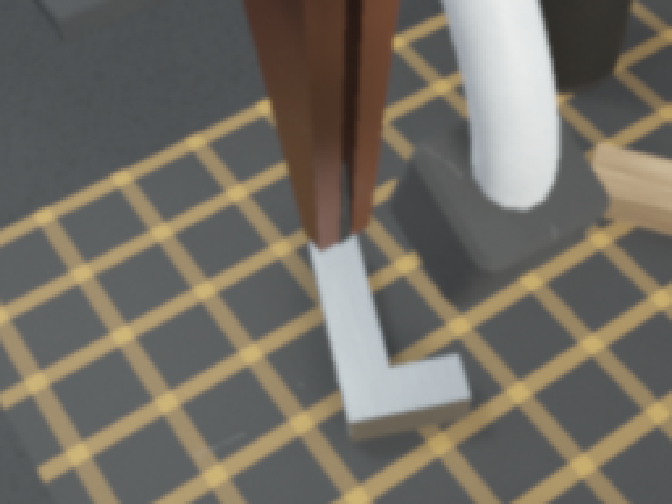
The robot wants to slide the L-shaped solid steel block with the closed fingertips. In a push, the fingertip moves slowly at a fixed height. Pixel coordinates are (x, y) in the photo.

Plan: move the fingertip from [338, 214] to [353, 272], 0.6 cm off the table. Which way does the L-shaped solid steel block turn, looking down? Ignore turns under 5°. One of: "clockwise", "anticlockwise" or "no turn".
no turn
